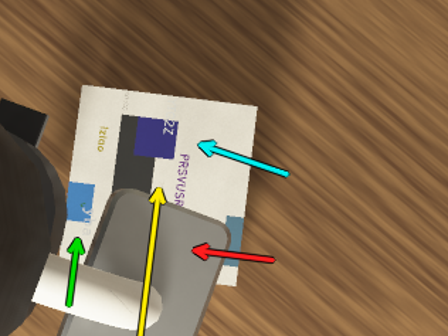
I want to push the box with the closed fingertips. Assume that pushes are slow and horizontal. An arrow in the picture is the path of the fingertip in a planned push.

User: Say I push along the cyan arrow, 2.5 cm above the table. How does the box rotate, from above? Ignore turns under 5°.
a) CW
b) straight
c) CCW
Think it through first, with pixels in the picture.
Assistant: The push goes from (286, 174) to (201, 144).
In the picture, it goes mostly left.
The center of mass is at (160, 188).
The push's line passes above the center of mass.
Pushing left, above the center of mass, turns it counterclockwise.
Answer: c
